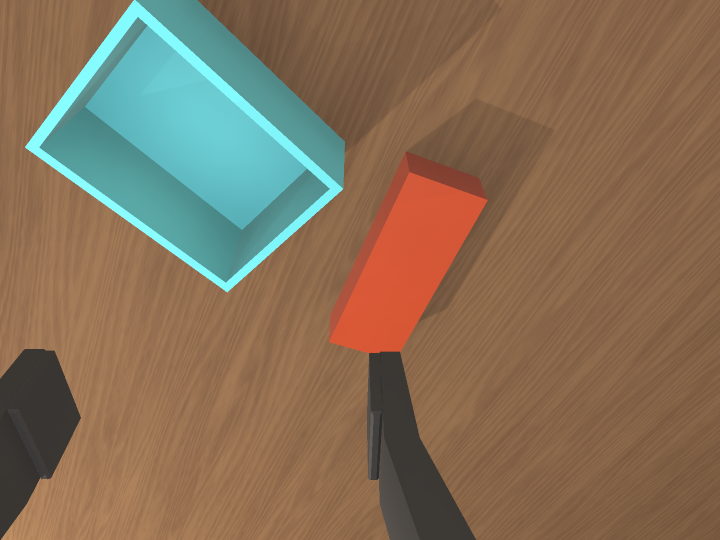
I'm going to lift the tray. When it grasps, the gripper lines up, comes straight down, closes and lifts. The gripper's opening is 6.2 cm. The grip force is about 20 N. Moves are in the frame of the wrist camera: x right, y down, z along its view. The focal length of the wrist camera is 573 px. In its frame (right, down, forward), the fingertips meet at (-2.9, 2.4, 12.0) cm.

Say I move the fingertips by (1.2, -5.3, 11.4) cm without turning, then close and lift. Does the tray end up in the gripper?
No

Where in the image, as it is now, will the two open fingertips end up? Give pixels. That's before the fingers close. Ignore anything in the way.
(241, 199) and (393, 201)

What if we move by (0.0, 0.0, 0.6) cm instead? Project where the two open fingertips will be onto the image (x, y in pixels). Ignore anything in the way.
(83, 379) and (367, 380)
